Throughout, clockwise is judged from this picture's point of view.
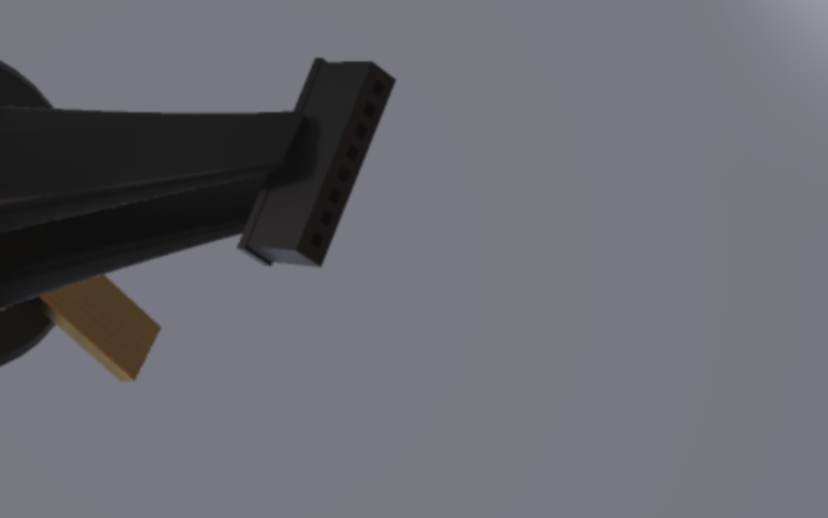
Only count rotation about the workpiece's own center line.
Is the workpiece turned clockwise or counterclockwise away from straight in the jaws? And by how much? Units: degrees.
11° counterclockwise

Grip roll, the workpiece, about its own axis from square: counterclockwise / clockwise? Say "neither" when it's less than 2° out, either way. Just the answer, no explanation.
Counterclockwise
